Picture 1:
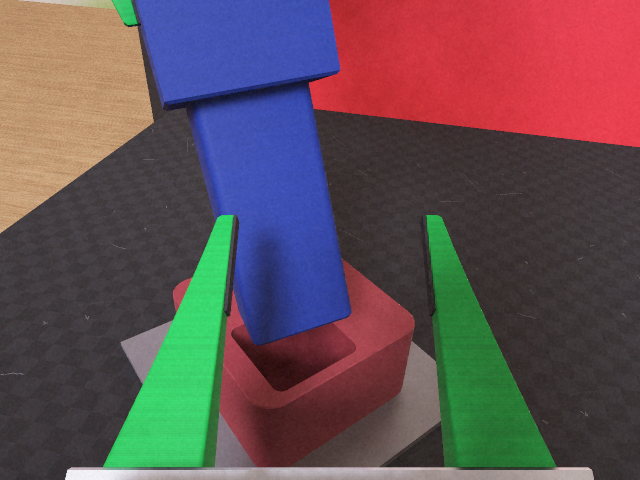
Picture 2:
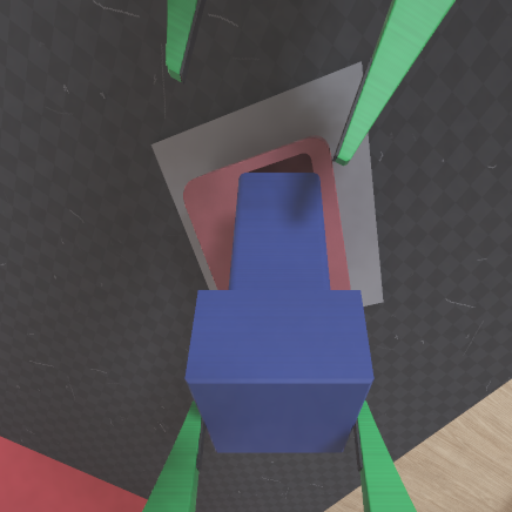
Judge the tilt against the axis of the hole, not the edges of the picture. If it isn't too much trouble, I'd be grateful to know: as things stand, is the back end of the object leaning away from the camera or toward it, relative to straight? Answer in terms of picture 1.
Away

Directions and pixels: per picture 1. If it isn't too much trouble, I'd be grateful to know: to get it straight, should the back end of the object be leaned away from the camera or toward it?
Toward

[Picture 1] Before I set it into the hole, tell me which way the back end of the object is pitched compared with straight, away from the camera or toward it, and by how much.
Away from the camera by 19°

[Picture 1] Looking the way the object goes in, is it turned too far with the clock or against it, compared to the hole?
With it

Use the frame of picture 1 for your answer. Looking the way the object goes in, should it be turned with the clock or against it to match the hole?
Against it

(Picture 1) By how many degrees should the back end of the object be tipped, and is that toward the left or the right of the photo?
12°, toward the right.

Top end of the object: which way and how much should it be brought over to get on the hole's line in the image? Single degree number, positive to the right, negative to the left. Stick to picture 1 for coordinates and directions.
12°
